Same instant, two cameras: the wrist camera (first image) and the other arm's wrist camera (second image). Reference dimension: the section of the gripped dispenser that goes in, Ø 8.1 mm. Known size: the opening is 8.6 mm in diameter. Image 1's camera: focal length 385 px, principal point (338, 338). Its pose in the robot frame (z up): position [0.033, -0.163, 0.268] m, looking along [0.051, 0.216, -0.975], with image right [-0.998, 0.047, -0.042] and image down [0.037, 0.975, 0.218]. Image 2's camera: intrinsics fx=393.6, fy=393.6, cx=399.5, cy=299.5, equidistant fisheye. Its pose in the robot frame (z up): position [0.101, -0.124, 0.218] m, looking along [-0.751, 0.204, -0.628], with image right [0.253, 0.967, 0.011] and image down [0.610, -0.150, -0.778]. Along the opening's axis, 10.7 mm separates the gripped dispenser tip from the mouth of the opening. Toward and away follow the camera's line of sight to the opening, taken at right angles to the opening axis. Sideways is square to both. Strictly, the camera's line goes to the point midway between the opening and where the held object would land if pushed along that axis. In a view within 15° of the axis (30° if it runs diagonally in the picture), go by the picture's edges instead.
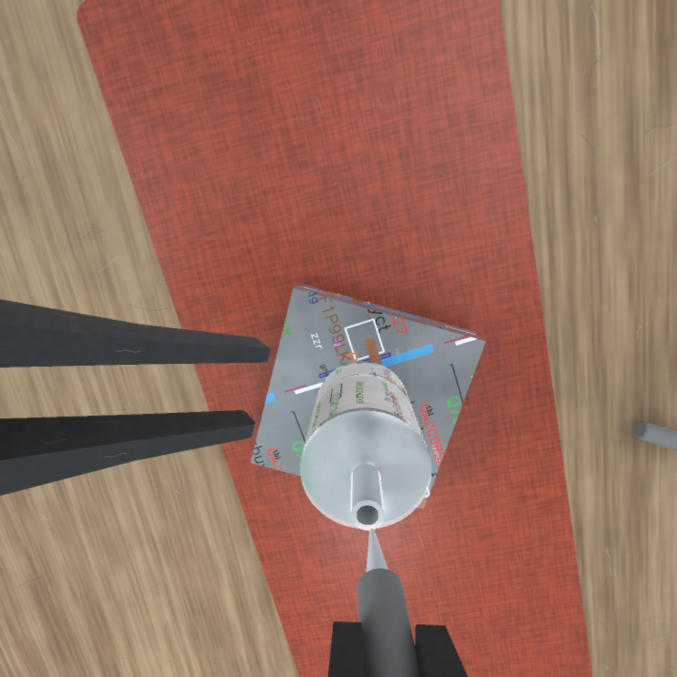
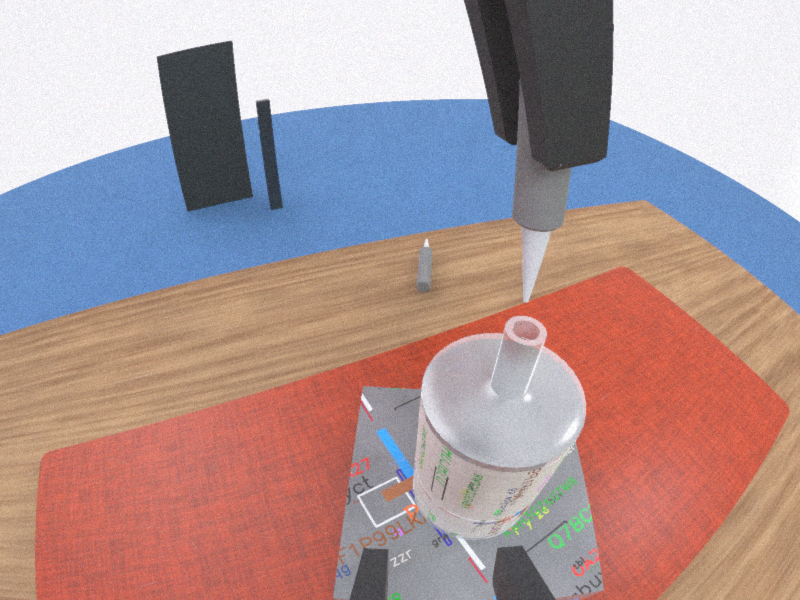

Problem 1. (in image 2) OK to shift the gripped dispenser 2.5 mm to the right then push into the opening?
Not yet. Swing the gripped dispenser's rear end 4.2° to the right, pivoting on its tip. Then make that move, and guide it straight in.
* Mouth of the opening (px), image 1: (367, 515)
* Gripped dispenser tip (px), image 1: (372, 530)
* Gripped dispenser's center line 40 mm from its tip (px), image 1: (385, 636)
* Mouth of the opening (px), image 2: (526, 330)
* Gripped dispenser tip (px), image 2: (525, 300)
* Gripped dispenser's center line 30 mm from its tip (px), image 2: (539, 200)
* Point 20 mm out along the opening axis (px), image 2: (541, 274)
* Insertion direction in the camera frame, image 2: [-0.01, 0.78, 0.63]
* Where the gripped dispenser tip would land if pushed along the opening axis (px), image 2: (518, 328)
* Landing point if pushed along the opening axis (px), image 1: (370, 510)
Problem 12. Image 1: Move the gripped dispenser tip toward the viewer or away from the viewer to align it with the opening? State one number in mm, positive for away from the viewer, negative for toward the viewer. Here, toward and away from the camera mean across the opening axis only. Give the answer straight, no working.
2.1
